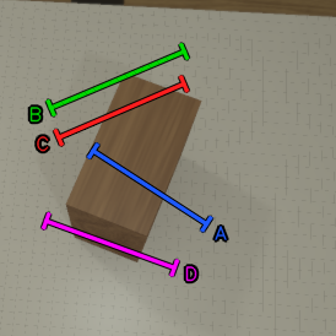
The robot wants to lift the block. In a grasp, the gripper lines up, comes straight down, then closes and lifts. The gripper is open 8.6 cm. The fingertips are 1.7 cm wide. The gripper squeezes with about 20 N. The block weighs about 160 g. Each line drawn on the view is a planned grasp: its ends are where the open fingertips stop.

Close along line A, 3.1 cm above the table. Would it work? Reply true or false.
true
